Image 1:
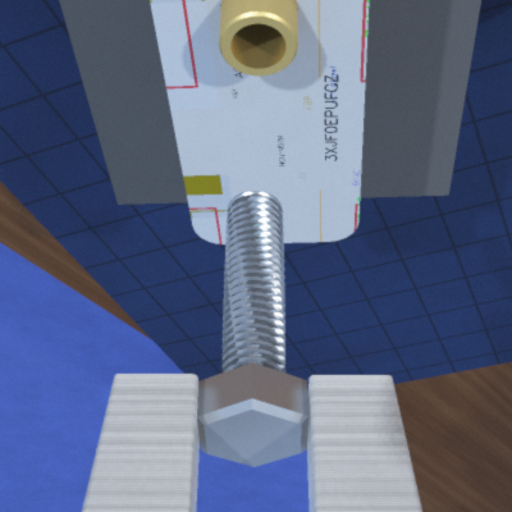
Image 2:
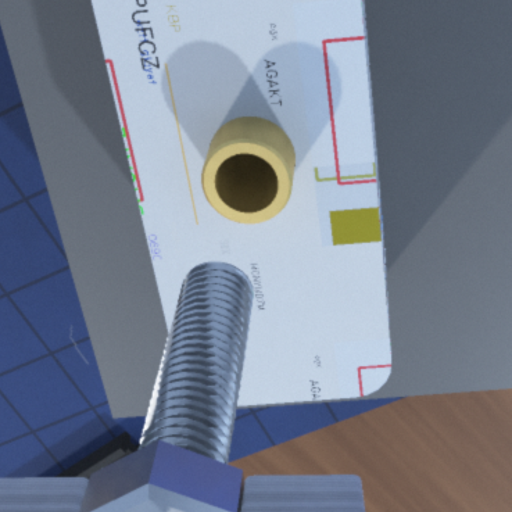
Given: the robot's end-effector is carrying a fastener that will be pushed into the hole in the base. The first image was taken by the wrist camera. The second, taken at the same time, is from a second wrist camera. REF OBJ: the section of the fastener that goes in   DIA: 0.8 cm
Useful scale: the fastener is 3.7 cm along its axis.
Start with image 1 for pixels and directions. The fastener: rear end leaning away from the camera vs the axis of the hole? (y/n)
No
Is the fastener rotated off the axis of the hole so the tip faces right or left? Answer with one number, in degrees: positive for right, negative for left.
-1
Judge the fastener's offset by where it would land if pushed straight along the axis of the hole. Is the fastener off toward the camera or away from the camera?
away from the camera
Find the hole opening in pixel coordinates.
[258, 46]
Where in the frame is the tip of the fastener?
[254, 209]
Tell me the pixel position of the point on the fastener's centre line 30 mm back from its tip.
[253, 387]
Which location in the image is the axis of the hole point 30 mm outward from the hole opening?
[255, 189]
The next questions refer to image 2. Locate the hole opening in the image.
[246, 183]
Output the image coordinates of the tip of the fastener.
[218, 290]
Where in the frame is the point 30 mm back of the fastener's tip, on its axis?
[176, 488]
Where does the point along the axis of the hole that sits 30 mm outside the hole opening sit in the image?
[222, 291]
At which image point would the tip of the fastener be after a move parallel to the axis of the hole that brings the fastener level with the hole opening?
[245, 173]
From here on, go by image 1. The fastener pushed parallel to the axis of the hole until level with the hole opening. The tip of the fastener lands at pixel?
[258, 54]
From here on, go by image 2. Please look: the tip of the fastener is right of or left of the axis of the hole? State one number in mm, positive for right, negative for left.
0
